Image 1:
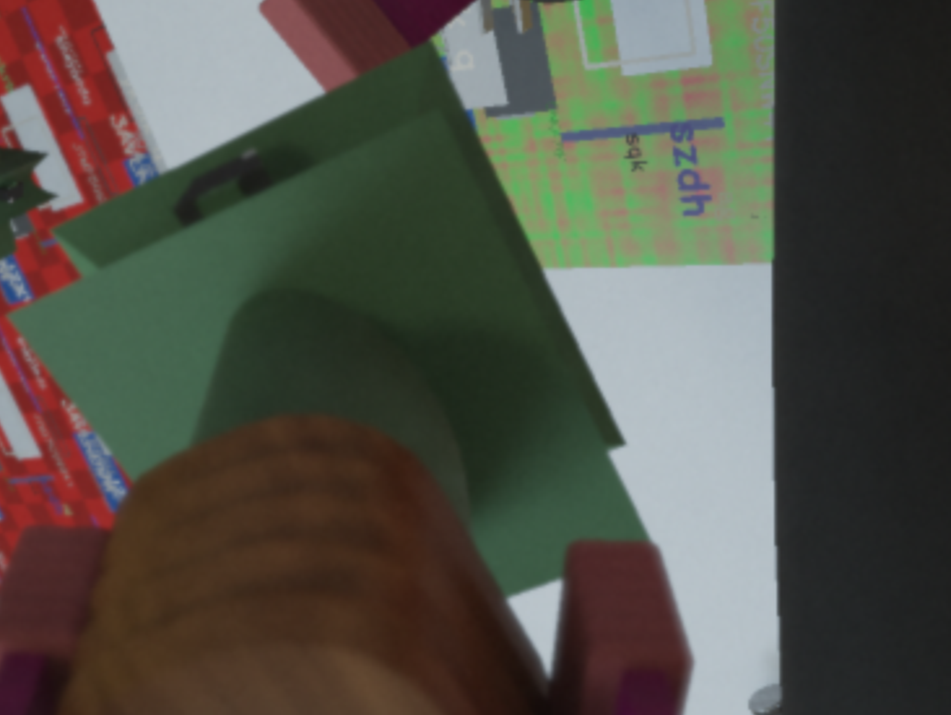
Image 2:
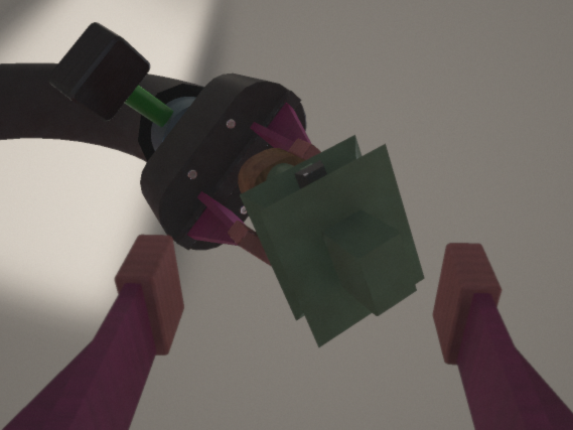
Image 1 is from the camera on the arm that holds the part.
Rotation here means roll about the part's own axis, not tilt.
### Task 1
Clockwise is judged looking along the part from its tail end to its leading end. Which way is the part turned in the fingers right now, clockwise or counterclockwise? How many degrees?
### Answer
counterclockwise, 28°
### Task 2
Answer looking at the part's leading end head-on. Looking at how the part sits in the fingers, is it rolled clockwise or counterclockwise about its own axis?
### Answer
clockwise
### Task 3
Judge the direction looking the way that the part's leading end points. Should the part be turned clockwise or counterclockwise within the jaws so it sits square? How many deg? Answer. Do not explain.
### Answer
clockwise, 28°
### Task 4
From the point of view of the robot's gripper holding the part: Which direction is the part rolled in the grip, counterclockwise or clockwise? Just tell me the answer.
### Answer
counterclockwise
